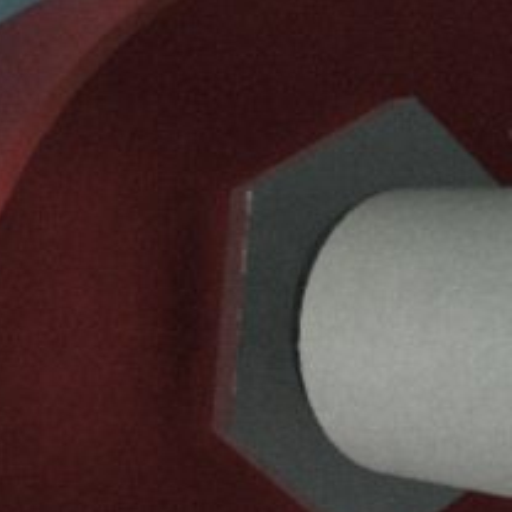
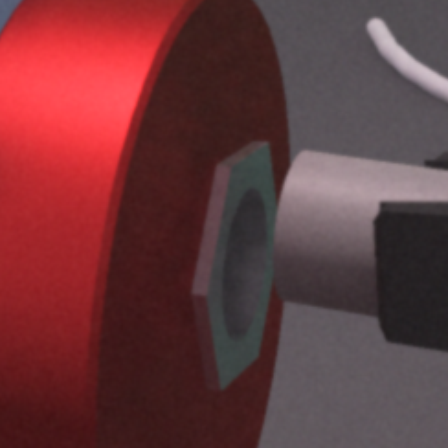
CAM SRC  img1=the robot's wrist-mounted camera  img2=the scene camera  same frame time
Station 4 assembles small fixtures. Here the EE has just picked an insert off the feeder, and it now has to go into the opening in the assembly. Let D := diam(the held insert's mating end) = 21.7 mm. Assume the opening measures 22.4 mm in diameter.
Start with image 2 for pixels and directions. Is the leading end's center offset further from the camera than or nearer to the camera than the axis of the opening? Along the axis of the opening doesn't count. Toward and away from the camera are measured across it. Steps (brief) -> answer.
Image 2: leading end at (295, 225), opening at (245, 264)
Image 1: leading end at (405, 331), opening at (395, 326)
Let g be the gap along the axis, d the offset away from image 2's camera, and s the offset downward in image 2
s ≈ -6.4 mm
In image 2 it looks 6.4 mm out along the axis: 0.97 g + 0.26 d = 6.4
In image 1 it looks 0.3 mm across the axis (down is positive): -0.96 d + 0.27 s = 0.3
Solving: g = 7.2 mm, d = -2.1 mm
Final answer: nearer
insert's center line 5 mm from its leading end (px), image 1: (462, 336)
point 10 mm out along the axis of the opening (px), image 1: (501, 333)
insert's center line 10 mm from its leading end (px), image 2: (365, 236)
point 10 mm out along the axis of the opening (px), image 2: (313, 273)
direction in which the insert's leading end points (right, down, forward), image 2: [-0.88, -0.11, 0.45]
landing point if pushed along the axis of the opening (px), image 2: (246, 219)
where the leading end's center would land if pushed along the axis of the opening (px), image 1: (332, 325)
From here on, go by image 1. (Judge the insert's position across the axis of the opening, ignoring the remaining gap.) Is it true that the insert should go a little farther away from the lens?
Yes
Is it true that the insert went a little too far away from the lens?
No
